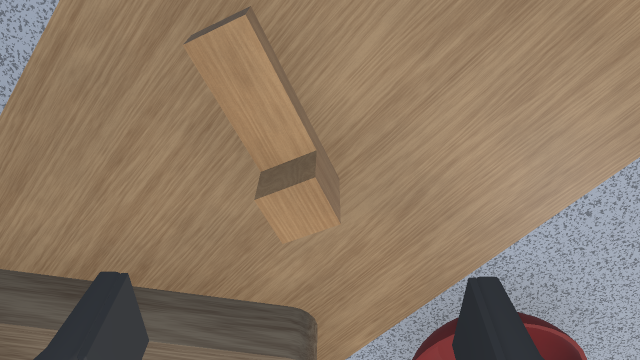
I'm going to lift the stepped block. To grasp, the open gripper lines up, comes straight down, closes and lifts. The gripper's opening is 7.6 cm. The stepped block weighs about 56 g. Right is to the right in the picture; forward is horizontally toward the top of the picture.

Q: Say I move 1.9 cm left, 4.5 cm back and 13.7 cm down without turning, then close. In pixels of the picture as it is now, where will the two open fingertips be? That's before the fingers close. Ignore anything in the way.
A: (208, 166) and (349, 167)

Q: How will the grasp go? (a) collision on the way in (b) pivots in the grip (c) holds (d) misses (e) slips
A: c

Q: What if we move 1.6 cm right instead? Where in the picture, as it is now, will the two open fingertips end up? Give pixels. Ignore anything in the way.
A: (206, 310) and (528, 314)

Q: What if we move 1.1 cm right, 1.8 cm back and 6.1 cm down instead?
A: (237, 212) and (443, 214)
